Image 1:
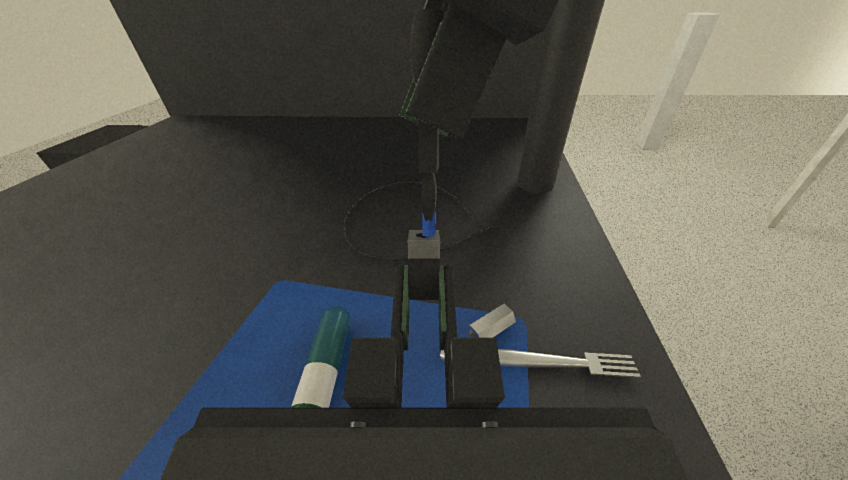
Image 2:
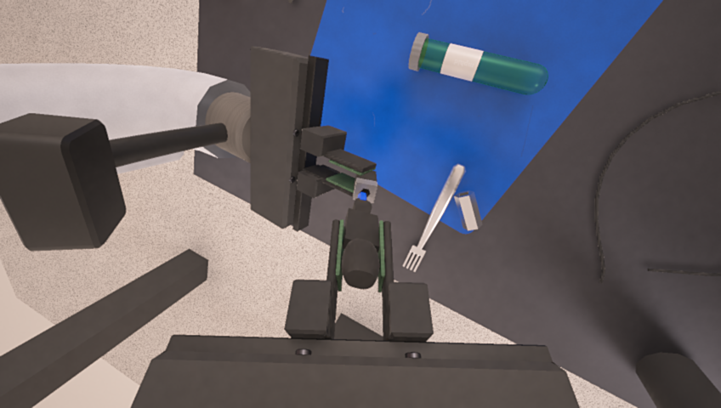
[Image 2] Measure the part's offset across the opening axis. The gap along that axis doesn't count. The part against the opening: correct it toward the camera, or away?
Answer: toward the camera
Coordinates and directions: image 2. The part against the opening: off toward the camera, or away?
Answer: away
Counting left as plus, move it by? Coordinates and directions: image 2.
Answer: -1.6 mm
